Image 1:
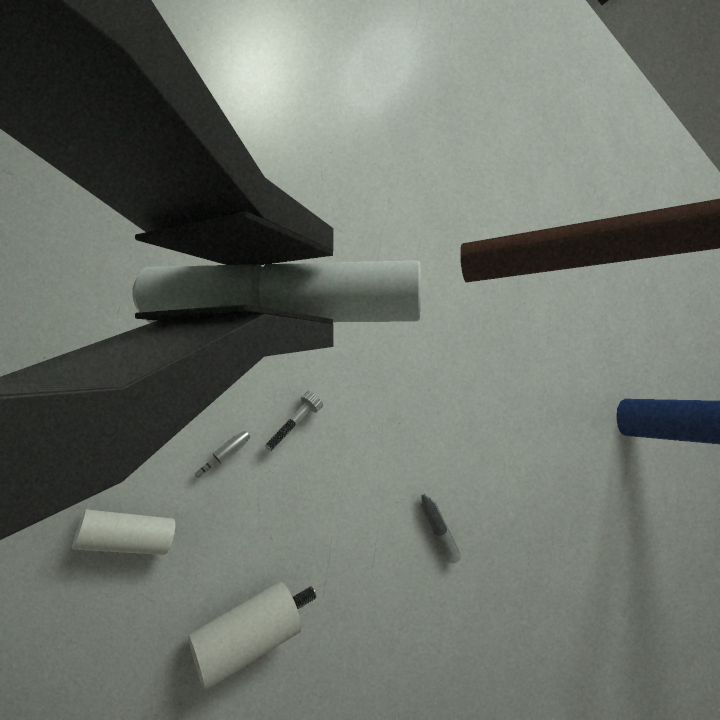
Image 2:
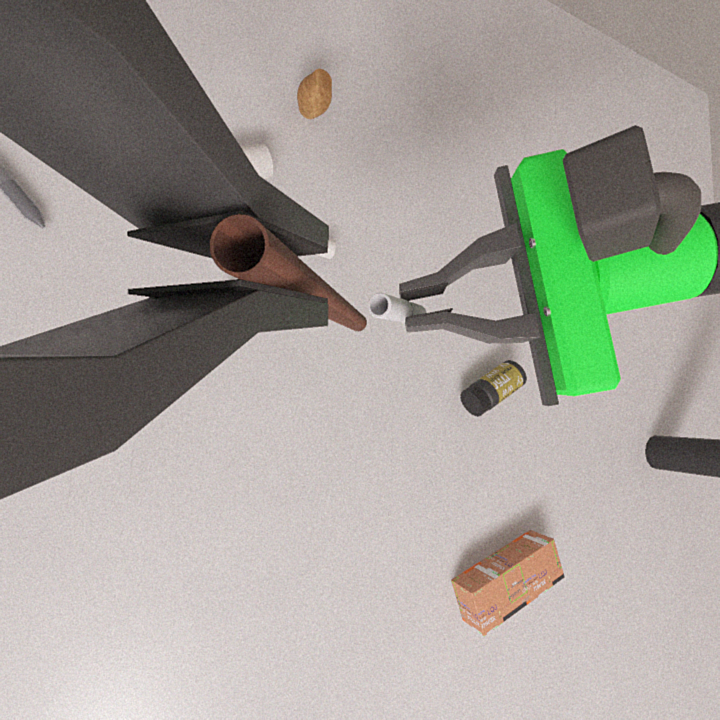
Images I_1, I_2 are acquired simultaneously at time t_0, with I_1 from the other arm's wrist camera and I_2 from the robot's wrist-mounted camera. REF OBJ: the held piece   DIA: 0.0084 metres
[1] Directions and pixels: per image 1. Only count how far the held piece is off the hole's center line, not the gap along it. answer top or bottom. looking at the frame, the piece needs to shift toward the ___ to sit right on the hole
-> bottom

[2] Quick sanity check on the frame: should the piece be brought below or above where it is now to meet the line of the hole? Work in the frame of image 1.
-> Below

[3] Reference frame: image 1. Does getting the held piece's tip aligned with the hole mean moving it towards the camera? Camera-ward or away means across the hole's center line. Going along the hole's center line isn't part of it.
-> yes

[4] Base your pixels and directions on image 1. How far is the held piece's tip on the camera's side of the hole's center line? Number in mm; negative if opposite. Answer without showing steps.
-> -9.0

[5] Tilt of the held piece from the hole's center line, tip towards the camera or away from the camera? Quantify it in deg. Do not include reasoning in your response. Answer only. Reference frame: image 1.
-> away, 18°

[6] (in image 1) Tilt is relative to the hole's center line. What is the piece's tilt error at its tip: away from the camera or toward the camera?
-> The tip is off by 18° away from the camera.

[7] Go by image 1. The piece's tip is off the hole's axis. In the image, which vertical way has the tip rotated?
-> Down

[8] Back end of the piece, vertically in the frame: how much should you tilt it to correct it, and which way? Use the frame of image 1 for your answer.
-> 7°, down
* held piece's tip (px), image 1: [464, 263]
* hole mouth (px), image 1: [419, 291]
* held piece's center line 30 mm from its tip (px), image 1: [627, 238]
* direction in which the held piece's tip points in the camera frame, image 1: [-0.90, 0.06, 0.42]
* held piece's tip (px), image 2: [358, 322]
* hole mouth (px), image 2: [379, 305]
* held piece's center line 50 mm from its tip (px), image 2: [340, 311]
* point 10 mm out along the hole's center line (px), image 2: [370, 303]
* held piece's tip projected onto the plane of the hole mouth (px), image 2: [367, 323]
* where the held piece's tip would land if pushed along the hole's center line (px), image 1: [418, 264]

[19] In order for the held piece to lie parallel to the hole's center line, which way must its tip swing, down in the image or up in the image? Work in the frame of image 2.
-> up

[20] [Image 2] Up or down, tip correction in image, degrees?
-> Up 4°

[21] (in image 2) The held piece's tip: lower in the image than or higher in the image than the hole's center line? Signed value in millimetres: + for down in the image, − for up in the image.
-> 9.7

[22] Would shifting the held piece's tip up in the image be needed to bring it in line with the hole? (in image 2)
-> yes
